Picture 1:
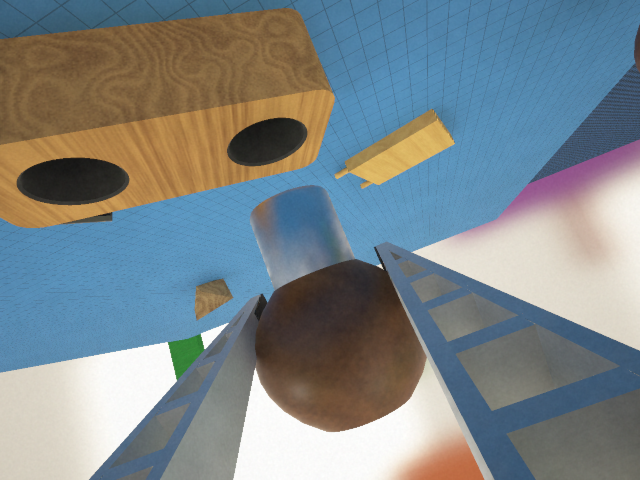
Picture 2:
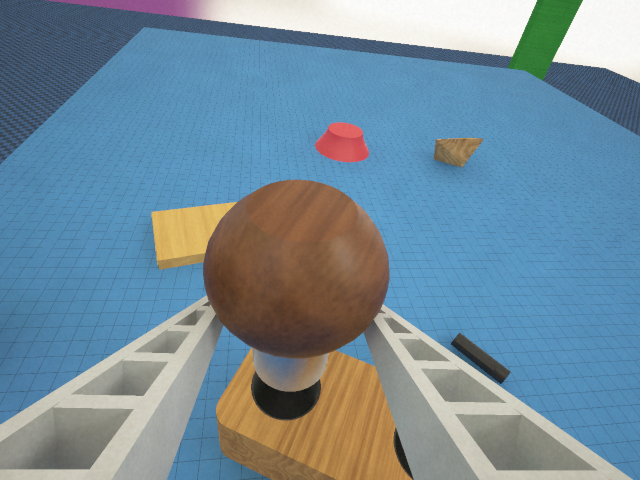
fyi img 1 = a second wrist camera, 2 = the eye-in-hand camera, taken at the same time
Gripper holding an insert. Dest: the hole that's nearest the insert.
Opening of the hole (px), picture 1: [268, 144]
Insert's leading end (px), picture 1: [288, 204]
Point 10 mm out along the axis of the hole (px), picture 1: [275, 166]
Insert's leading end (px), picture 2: [290, 358]
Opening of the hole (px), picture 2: [286, 384]
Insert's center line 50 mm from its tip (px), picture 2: [297, 268]
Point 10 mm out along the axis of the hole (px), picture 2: [288, 373]
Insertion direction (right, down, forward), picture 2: [-0.13, 0.75, 0.64]
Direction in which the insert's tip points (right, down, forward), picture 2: [-0.10, 0.78, 0.62]
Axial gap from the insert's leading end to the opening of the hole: 27.4 mm
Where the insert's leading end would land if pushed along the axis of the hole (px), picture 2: [285, 391]
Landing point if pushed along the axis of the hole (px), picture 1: [266, 140]

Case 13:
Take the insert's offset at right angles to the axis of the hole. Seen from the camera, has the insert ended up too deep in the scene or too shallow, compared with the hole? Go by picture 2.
Too shallow

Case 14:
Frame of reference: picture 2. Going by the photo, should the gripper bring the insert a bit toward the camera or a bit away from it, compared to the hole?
A bit away from the camera, 3.2 mm.

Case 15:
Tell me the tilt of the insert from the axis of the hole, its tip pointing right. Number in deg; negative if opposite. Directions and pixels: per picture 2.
+2.0

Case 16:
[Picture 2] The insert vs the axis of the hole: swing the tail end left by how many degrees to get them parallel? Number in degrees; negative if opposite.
-2.0

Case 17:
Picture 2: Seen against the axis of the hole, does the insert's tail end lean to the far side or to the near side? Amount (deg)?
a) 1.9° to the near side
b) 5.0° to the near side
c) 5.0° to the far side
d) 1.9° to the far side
d

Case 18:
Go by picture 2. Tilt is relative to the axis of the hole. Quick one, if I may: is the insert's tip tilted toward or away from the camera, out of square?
Toward

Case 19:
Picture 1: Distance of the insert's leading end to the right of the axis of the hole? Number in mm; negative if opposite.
-0.3
